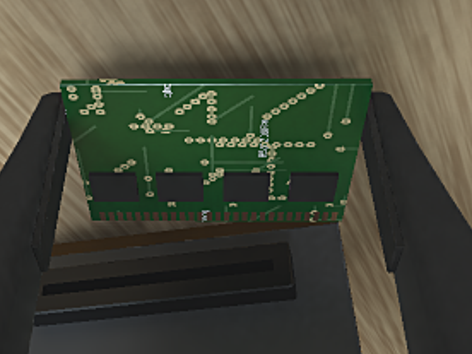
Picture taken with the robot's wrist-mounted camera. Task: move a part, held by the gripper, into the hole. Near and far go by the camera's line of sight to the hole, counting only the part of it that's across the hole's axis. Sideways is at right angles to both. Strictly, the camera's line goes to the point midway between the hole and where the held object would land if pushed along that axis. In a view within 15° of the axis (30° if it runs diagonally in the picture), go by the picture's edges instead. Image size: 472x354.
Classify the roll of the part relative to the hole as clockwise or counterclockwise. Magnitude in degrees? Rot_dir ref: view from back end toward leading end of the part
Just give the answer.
Clockwise, 1°
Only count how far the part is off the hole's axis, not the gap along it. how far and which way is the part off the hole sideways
18.6 mm right
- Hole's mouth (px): (155, 277)
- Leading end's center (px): (216, 218)
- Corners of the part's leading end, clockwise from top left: (96, 214), (337, 215), (338, 221), (95, 221)
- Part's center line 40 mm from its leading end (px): (215, 108)
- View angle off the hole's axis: 29°
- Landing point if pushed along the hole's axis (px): (229, 253)
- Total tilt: 11°
